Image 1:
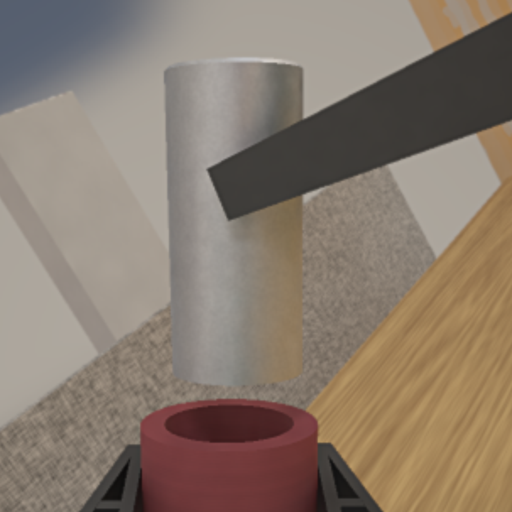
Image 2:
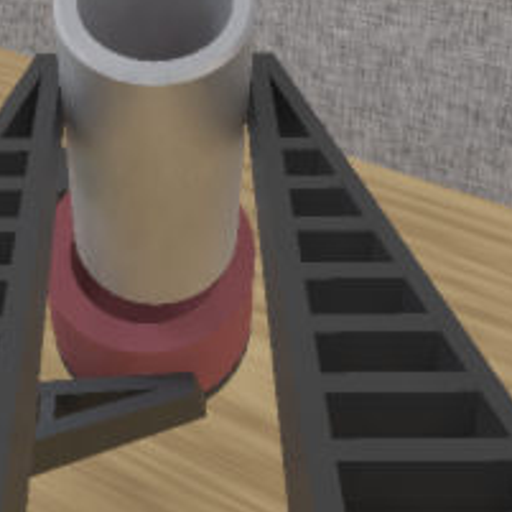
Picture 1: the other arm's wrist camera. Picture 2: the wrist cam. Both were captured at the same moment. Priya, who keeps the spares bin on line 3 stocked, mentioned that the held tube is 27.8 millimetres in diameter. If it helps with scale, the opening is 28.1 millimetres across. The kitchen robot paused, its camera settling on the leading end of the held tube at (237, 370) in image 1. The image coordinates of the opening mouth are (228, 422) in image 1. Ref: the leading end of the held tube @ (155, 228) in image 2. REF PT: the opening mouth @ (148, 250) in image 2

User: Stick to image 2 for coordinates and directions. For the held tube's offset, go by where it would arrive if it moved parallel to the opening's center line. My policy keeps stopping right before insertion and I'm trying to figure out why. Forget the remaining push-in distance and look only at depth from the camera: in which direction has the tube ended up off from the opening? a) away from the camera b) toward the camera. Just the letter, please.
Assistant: b
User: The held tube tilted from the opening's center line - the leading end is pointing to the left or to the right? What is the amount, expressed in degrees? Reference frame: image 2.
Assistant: Left, 1.3 degrees
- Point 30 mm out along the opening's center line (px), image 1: (227, 284)
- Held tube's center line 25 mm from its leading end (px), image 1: (235, 253)
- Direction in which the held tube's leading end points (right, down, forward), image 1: [0.02, 0.98, 0.22]
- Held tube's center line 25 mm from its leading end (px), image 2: (155, 148)
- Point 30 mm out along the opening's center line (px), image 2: (142, 159)
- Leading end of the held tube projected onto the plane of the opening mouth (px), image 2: (157, 259)
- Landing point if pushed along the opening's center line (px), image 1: (237, 420)
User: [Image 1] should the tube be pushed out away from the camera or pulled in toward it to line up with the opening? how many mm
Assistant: pulled in toward the camera, 1.7 mm
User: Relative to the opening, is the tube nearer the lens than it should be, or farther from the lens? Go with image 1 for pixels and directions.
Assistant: Farther
